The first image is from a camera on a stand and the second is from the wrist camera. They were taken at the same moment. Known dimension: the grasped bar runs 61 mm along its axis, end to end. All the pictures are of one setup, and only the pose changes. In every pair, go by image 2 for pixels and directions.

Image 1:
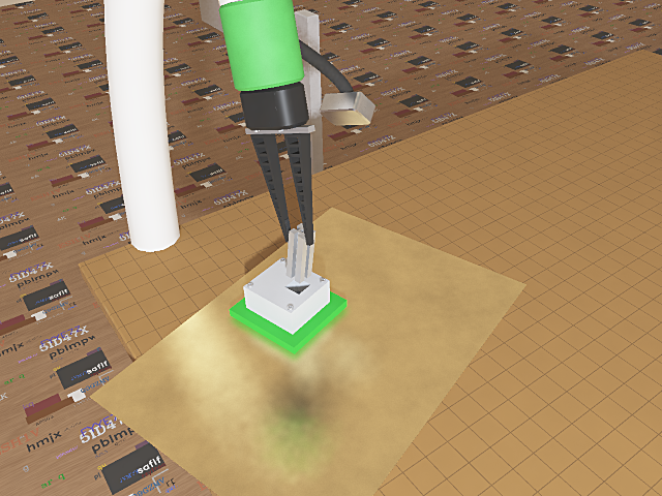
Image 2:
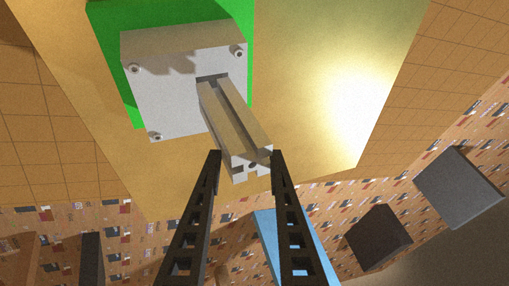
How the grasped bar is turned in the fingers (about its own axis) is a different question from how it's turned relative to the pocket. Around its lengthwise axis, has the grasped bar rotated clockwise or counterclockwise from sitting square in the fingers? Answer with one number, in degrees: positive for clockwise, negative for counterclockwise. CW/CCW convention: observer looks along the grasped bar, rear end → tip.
0
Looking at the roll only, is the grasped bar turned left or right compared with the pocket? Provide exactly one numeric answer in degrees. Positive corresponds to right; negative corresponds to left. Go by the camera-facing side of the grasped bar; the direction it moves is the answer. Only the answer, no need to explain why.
0
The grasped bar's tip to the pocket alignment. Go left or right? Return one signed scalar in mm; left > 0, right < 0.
-1
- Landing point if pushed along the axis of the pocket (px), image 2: (210, 83)
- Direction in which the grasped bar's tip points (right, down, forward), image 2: [-0.38, -0.66, 0.64]
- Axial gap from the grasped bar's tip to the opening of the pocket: 12 mm

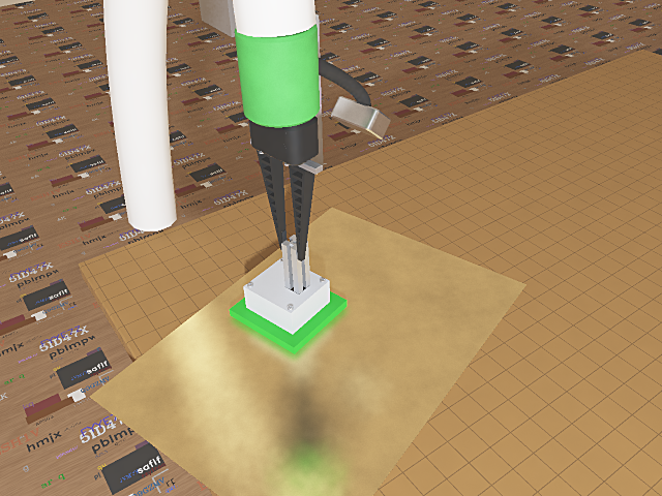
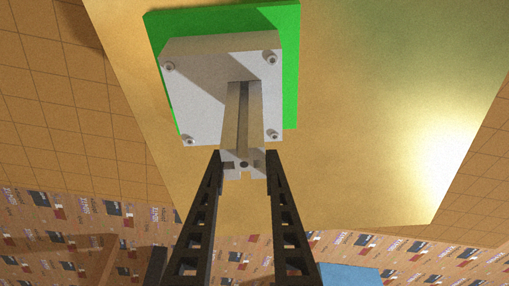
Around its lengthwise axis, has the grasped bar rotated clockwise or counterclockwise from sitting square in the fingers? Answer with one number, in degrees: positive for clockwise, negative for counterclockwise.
-4
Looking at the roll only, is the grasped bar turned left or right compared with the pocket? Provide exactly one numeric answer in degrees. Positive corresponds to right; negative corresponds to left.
0
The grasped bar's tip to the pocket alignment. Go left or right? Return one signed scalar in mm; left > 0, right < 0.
0
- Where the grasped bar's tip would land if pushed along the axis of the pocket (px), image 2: (246, 95)
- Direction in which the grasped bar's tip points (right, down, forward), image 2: [0.00, -0.66, 0.75]
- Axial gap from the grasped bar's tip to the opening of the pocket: 0 mm

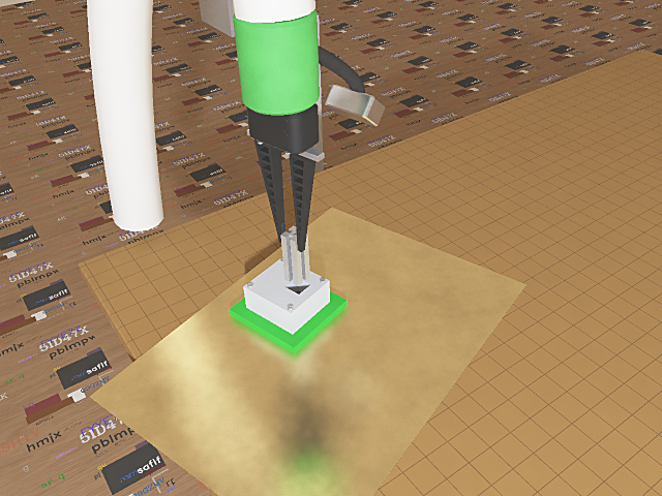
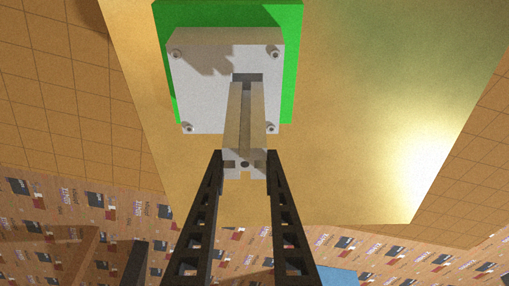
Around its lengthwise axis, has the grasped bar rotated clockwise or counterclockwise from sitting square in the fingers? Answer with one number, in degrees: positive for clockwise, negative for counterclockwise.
0
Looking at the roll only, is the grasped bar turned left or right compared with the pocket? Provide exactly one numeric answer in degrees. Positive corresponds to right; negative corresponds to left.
0
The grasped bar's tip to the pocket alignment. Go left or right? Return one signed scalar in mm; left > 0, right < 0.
0
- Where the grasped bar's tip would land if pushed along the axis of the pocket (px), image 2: (247, 87)
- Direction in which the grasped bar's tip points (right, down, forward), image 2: [0.00, -0.65, 0.76]
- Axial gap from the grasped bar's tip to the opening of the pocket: 11 mm

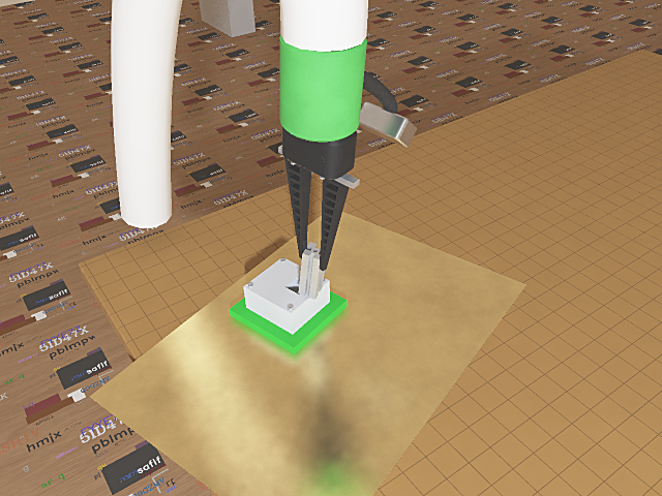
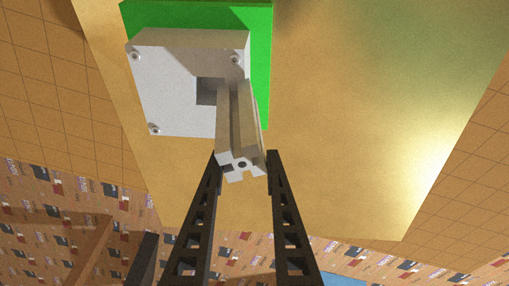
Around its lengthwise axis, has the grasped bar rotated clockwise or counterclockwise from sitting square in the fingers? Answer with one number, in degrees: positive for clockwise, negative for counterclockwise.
-16
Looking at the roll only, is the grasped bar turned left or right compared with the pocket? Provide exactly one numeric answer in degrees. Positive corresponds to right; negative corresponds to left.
-16
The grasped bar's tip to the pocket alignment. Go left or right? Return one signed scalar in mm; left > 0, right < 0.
18
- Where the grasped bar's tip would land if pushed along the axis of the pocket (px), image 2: (238, 93)
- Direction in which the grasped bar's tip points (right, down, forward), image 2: [-0.07, -0.66, 0.75]
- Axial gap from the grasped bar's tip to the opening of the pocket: 3 mm
